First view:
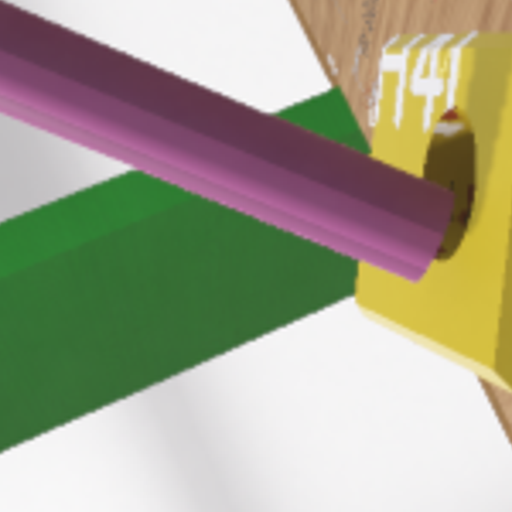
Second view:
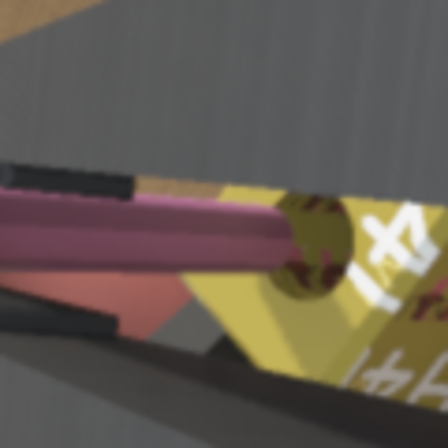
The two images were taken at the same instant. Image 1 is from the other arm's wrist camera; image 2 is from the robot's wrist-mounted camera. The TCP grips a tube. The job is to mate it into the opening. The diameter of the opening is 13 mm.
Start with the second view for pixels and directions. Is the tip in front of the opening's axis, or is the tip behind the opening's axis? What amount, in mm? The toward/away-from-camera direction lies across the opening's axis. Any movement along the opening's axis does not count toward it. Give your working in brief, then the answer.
The second view: tip at [259, 239], opening at [306, 243]
The first view: tip at [434, 237], opening at [447, 184]
Let g be the gap along the axis, d the offset away from the second view's camera, and s the offset downward in the second view
s ≈ 0.0 mm
In the second view it looks 5.1 mm out along the axis: 0.65 g + 0.76 d = 5.1
In the first view it looks 0.7 mm out along the axis: 0.94 g - 0.19 d - 0.29 s = 0.7
Solving: g = 1.8 mm, d = 5.2 mm
Answer: 5.2 mm behind
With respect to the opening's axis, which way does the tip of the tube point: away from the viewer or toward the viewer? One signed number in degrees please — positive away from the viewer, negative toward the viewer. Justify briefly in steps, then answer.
If it were straight, the tube would be seen about 42° from end-on
It's seen about 22° from end-on
Its rear end leans 42 - 22 = 20° toward the viewer, so its tip points away from the viewer
Answer: 20
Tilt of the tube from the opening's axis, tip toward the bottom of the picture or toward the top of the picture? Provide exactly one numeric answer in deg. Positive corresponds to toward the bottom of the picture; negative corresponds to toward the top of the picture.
-1
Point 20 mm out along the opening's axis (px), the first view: [209, 160]
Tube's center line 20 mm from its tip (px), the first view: [202, 140]
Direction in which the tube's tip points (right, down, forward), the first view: [0.90, 0.38, 0.23]
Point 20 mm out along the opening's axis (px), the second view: [176, 233]
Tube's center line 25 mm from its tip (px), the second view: [163, 235]
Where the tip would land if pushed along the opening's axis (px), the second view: [269, 240]
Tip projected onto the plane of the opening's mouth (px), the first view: [454, 238]
